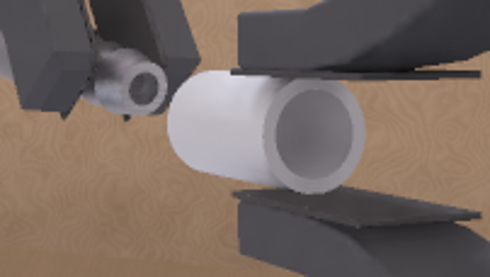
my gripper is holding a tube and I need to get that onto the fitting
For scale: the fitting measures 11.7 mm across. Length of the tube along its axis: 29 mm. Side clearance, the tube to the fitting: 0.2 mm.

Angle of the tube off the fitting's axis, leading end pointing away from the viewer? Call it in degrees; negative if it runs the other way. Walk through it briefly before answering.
Leading end at (212, 121)
20 mm back along its center line: (279, 130)
If it were straight, that would be at (293, 153)
The difference has a component of 18.7 px toward the viewer
At about 5.46 px/mm, that's 18.7 / 5.46 = 3.4 mm
Its tail end leans asin(3.4 / 20) = 10° that way, so its leading end points away from the viewer
Answer: 10

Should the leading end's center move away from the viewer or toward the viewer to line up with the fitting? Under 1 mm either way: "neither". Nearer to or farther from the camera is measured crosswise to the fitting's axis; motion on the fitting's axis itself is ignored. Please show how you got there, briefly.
Leading end at (212, 121), fitting at (143, 88)
Gap along the axis ≈ 17.4 mm
Pushed straight on, it lands at (153, 98)
Its miss has a component of 12.5 px away from the viewer
Scale that way ≈ 4.93 px/mm
Offset = 12.5 / 4.93 = 2.5 mm
Answer: toward

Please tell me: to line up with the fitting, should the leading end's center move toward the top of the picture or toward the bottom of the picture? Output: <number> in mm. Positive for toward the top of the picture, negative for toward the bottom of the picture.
1.0

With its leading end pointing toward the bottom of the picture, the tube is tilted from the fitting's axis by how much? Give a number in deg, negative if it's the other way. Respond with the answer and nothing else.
7

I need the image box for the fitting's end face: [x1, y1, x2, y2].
[120, 62, 166, 115]

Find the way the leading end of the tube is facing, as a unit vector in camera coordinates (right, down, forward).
[-0.35, -0.01, 0.94]
